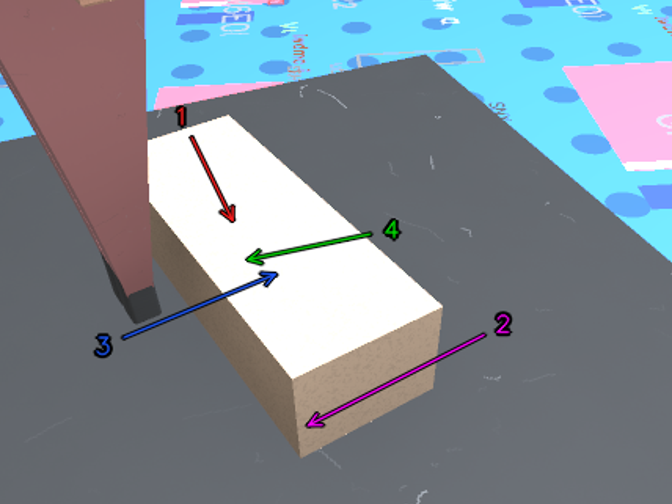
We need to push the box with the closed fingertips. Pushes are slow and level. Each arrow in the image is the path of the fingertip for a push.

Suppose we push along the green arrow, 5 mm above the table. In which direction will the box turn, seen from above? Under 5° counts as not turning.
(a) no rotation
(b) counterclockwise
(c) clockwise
b

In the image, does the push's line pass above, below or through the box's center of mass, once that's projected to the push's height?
Above it

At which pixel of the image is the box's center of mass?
[259, 261]

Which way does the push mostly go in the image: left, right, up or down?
left
